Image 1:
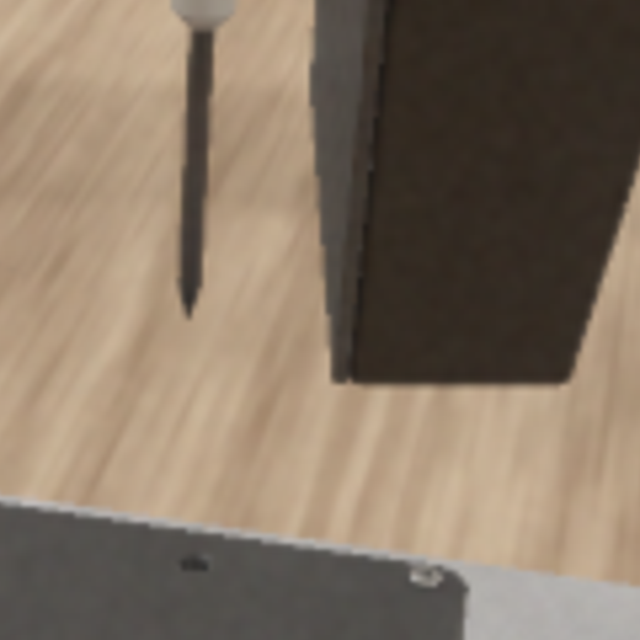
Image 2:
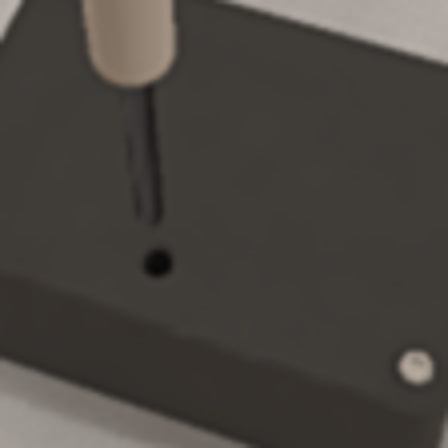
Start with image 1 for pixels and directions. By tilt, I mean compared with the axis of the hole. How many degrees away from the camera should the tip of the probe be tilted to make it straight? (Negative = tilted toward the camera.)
3°

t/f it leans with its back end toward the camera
false

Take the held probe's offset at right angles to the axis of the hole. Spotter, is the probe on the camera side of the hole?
No

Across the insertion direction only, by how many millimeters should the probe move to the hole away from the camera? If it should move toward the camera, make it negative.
-10.7 mm

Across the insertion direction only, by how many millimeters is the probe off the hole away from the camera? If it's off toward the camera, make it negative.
+10.7 mm

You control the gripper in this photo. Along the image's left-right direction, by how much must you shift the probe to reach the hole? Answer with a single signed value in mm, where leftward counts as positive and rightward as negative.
-2.3 mm
